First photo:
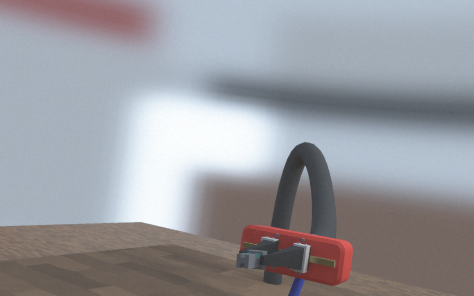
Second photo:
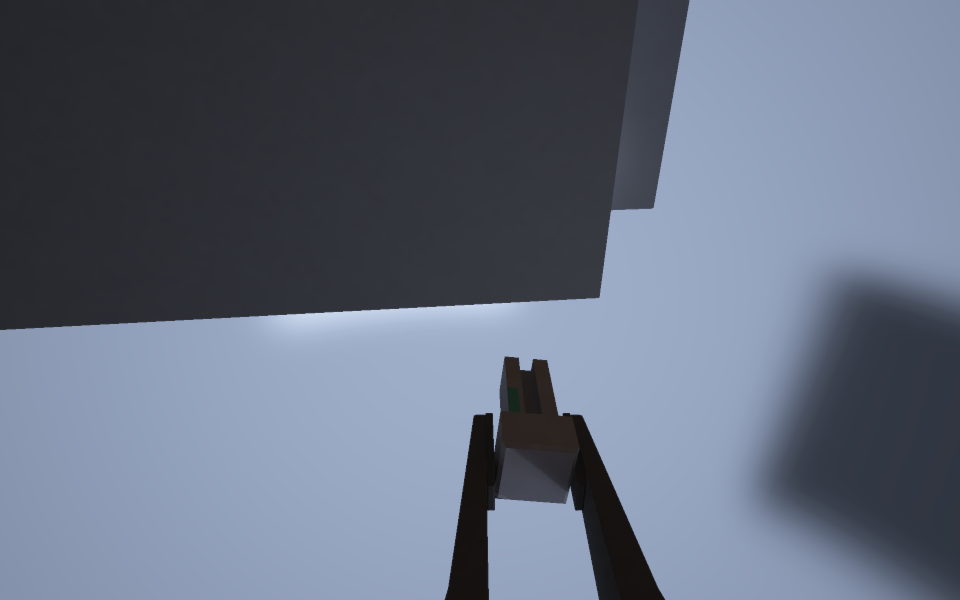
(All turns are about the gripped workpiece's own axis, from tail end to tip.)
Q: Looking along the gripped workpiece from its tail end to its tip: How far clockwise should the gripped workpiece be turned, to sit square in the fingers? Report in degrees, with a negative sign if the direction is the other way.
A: -6
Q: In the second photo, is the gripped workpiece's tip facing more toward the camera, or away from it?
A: away
